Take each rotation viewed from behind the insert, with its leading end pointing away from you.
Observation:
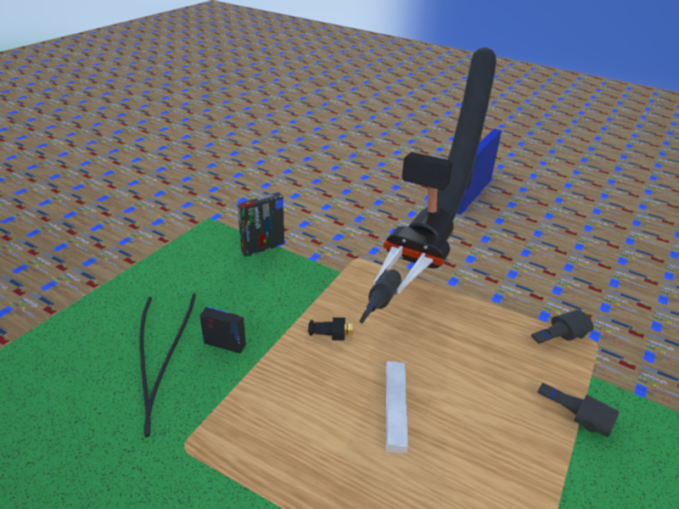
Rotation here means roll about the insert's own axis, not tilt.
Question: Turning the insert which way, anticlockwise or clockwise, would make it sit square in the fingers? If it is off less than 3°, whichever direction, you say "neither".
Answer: Clockwise
